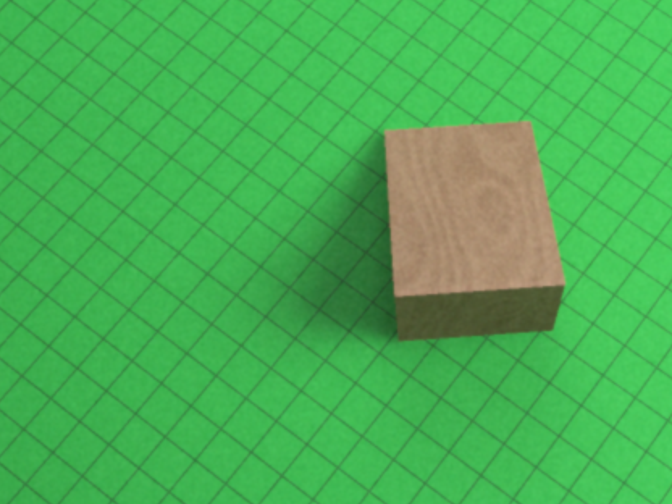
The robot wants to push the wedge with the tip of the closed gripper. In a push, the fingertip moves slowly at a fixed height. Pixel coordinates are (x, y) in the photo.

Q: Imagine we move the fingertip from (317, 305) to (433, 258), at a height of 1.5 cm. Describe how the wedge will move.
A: It slides along with almost no turn.
